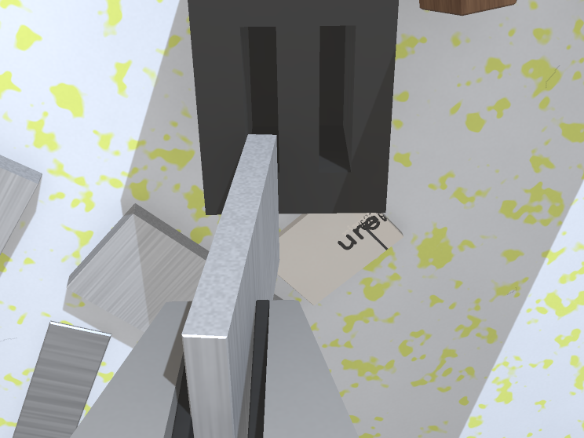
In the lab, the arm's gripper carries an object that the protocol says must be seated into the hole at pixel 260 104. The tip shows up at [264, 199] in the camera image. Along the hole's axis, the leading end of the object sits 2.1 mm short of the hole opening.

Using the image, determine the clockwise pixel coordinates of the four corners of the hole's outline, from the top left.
[239, 26], [275, 26], [279, 173], [247, 173]

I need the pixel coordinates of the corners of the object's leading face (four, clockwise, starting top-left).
[248, 133], [276, 134], [279, 259], [253, 258]

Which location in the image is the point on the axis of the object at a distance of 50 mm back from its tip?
[219, 393]

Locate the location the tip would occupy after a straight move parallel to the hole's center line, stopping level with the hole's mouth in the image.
[265, 194]

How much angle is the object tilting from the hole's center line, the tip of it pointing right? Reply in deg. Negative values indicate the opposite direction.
5.0

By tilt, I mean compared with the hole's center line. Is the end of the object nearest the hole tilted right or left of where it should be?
right

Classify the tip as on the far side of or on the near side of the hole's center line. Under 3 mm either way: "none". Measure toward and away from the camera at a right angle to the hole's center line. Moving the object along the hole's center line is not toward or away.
far side

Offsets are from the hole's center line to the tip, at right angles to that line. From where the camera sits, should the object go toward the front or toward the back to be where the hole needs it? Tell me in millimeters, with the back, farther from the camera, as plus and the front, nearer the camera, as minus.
-18.9 mm
